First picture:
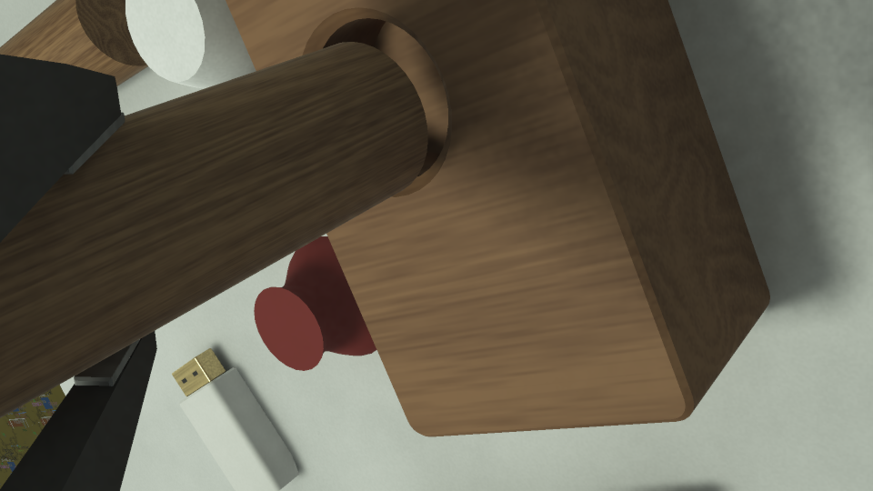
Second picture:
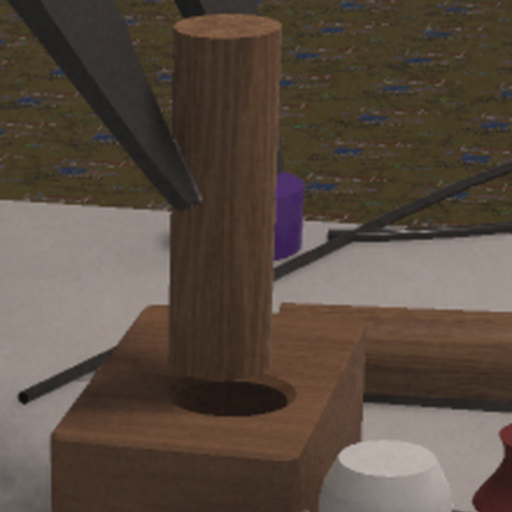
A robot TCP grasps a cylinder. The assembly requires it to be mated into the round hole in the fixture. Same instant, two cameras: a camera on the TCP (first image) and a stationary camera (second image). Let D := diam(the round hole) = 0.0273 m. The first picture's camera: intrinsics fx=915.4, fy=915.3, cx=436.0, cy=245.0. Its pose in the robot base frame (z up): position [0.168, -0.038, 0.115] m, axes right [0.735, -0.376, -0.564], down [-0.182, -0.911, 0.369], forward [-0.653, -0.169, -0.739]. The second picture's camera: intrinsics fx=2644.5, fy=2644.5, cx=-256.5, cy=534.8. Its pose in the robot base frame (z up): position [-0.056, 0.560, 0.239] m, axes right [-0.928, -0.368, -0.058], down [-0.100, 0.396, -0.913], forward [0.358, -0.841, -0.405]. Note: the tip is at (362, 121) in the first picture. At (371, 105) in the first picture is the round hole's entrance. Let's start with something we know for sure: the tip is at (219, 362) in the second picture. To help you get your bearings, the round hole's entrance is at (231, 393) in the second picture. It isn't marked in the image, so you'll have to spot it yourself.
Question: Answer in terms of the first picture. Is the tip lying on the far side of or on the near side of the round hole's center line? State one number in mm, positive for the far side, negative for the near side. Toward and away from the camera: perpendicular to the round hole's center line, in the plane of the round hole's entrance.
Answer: -3.4
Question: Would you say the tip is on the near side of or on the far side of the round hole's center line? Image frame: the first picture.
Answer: Near side
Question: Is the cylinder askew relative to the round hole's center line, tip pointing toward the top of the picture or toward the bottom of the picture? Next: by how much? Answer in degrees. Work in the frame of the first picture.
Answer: Up, 0.6 deg
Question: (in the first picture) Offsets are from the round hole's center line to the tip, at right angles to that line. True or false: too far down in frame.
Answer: True
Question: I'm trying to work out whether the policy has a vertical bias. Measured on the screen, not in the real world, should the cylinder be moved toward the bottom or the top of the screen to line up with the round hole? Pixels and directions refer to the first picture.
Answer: Top
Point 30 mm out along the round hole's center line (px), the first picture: (237, 161)
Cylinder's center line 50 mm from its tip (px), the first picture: (89, 243)
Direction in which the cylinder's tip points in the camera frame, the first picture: [0.56, -0.38, 0.73]
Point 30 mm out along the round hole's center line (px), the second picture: (233, 275)
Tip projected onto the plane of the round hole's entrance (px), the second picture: (218, 389)
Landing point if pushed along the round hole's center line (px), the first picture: (390, 109)
